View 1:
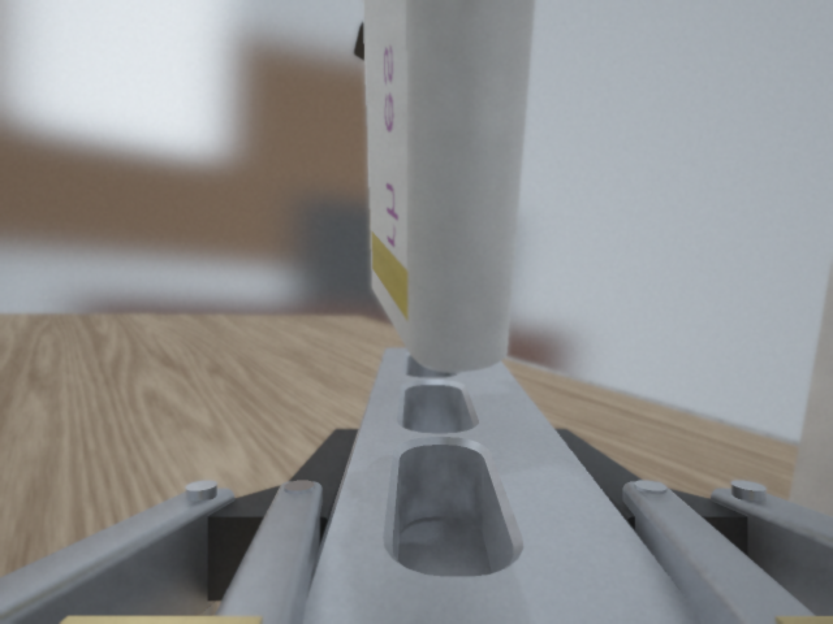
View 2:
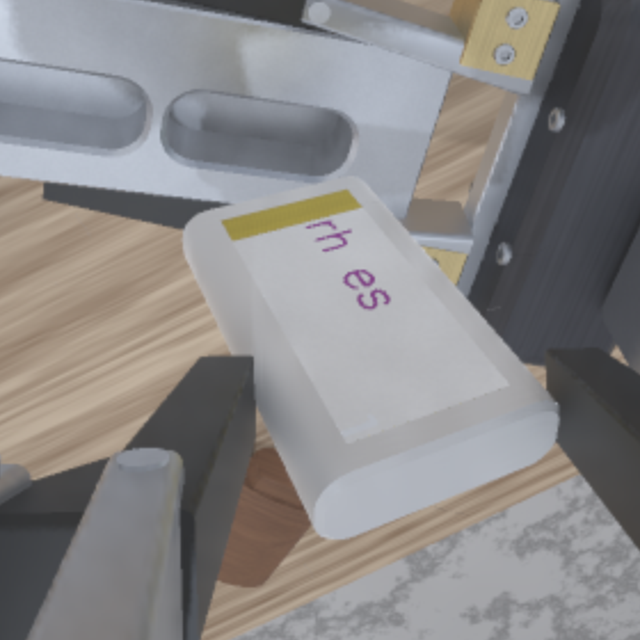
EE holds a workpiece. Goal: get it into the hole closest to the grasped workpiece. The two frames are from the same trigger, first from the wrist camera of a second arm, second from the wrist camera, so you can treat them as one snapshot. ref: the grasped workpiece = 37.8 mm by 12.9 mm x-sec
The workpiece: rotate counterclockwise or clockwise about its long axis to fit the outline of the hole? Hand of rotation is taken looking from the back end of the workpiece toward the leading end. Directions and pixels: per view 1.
clockwise

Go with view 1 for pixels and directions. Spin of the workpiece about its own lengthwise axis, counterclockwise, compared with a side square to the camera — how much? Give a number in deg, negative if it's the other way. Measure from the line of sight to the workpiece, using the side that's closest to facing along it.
+17

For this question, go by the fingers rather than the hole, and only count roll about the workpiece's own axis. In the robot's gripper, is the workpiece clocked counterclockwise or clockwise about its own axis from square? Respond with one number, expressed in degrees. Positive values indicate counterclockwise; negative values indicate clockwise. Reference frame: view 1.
-1

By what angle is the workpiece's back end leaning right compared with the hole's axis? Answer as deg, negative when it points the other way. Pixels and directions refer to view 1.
+1

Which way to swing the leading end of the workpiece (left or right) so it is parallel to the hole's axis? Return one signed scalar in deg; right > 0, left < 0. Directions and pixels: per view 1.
+1

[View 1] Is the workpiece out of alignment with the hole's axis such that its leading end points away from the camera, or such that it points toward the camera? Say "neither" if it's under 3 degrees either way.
away

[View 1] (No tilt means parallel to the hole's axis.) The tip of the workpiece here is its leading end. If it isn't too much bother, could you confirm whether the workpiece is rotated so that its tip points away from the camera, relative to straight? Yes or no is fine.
Yes

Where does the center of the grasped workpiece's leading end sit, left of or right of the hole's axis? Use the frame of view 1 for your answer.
left

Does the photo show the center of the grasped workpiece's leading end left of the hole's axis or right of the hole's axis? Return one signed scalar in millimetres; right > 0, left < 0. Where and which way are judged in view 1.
-3.0

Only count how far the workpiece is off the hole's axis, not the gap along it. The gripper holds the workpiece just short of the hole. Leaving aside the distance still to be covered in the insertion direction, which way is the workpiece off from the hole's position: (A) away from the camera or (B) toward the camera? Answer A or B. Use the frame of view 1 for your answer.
B

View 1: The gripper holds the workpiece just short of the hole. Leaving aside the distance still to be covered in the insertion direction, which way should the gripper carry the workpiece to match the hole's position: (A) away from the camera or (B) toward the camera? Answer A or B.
A
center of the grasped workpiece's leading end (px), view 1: (428, 318)
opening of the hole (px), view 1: (446, 487)
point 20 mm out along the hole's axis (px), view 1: (447, 368)
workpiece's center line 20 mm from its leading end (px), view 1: (430, 187)
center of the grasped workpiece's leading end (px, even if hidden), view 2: (277, 218)
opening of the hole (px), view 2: (262, 138)
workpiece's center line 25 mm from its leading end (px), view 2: (329, 297)
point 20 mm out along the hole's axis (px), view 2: (272, 183)
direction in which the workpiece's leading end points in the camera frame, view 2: [-0.40, -0.48, 0.78]
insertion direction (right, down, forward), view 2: [-0.17, -0.47, 0.87]
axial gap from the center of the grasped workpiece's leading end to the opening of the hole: 28.2 mm
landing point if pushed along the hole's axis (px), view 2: (261, 150)
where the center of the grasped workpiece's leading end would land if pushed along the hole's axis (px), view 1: (427, 489)
